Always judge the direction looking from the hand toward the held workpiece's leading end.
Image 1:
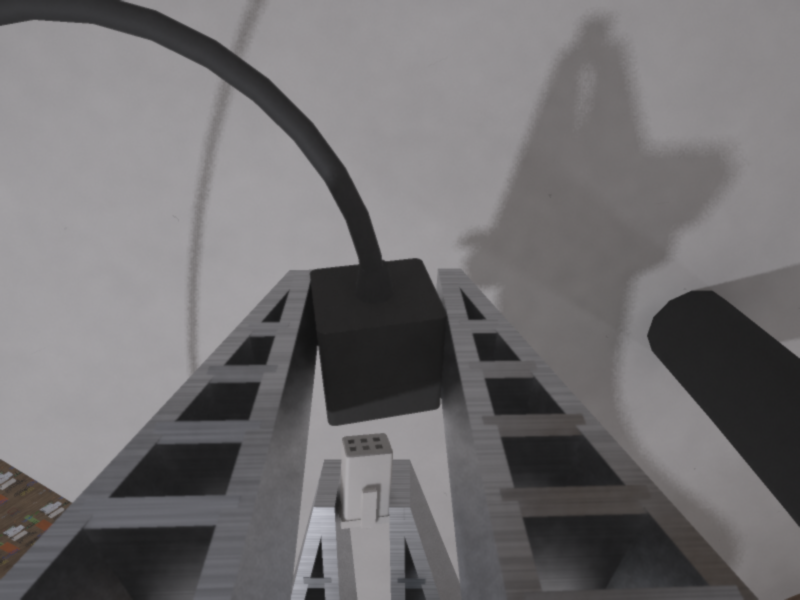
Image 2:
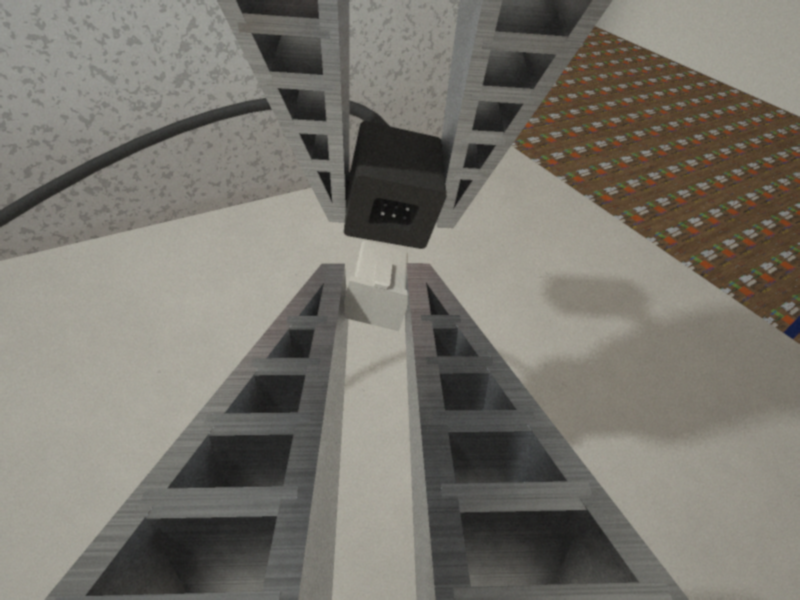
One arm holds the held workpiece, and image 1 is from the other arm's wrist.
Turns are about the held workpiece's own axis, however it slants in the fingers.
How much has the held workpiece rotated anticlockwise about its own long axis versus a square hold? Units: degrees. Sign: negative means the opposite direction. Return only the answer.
-14.7

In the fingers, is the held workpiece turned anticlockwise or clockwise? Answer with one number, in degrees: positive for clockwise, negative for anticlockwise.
14.7

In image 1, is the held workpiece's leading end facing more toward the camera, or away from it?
Toward
